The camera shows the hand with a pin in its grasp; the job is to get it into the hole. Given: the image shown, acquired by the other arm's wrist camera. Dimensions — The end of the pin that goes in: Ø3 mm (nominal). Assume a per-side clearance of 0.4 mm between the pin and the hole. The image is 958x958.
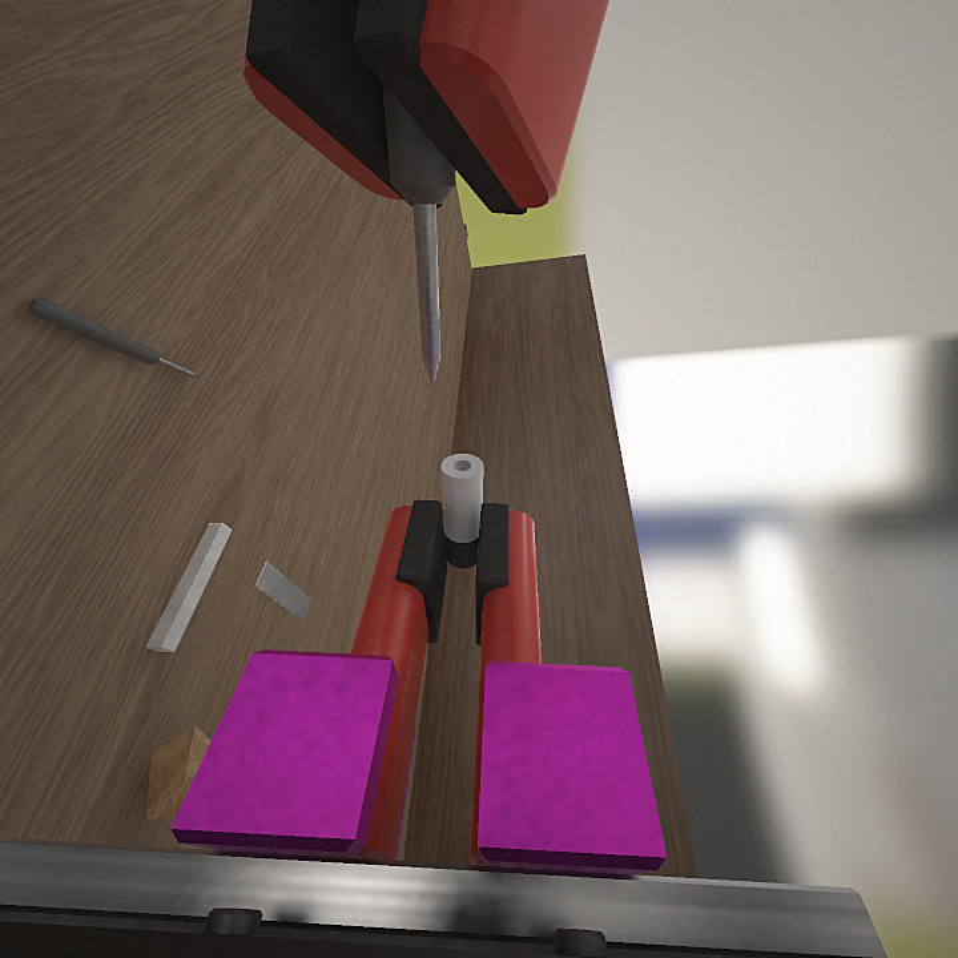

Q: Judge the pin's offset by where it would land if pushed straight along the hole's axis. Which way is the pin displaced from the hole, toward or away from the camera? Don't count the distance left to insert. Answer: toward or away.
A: toward

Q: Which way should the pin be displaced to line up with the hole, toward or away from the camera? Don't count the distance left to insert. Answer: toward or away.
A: away

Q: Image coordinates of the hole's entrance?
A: (462, 465)

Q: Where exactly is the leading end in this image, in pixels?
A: (432, 383)

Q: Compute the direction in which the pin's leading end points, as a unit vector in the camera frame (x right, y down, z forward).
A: [-0.04, 0.80, 0.60]

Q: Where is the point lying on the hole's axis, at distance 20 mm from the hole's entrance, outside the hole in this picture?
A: (460, 374)

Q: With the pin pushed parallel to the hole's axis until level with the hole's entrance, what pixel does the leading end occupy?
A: (438, 481)

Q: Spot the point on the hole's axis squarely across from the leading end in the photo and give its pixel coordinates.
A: (460, 370)
